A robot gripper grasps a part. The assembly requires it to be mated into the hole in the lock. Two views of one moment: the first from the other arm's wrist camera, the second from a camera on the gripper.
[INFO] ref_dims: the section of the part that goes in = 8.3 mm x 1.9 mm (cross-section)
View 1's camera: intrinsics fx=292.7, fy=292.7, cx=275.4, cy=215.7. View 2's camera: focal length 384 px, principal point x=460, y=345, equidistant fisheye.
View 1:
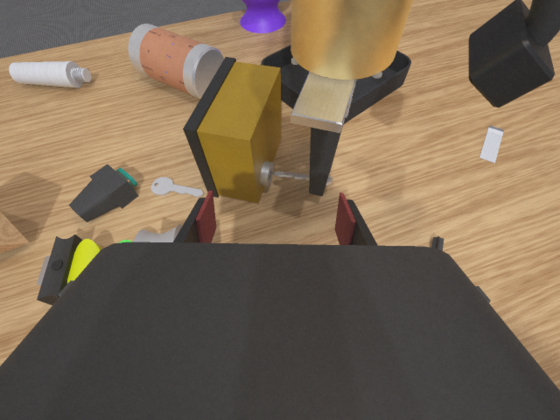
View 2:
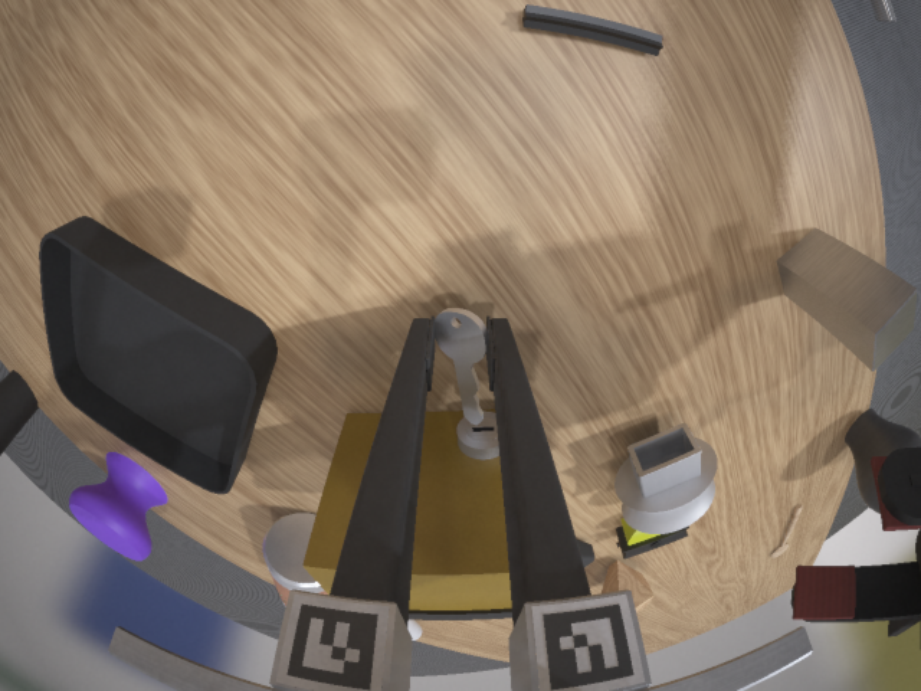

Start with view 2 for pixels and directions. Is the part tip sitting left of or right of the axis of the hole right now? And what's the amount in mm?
Left, 3.2 mm
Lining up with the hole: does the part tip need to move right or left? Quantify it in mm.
Right, 3.2 mm
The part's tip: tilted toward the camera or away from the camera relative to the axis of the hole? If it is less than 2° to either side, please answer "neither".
neither
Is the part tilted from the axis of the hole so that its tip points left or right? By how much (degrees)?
Right, 5°
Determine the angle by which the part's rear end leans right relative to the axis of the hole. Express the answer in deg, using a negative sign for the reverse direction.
-5
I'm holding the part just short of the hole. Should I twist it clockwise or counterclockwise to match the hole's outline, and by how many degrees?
Counterclockwise, 30 degrees.
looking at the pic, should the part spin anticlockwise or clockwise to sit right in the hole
anticlockwise
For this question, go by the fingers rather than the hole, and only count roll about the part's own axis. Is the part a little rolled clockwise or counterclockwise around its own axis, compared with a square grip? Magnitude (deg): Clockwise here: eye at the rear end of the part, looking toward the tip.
Clockwise, 30°
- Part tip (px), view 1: x=274, y=173
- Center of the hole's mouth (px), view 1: x=270, y=174
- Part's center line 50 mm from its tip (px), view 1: x=330, y=180
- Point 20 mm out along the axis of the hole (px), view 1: x=292, y=179
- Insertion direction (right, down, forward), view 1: [-0.97, -0.21, 0.15]
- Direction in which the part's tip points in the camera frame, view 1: [-0.98, -0.14, 0.10]
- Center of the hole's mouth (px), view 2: x=483, y=429
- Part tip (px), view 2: x=475, y=423
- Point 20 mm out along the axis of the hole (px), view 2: x=482, y=391
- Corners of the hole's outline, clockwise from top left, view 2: x=472, y=427, x=494, y=426, x=494, y=430, x=472, y=432
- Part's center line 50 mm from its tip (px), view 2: x=457, y=314
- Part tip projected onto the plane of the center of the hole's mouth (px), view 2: x=475, y=428
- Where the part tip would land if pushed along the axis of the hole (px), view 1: x=271, y=172
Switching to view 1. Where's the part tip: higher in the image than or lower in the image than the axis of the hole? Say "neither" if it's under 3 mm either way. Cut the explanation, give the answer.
neither
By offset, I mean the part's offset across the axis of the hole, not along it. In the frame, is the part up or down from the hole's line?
It's up from the line in the frame.
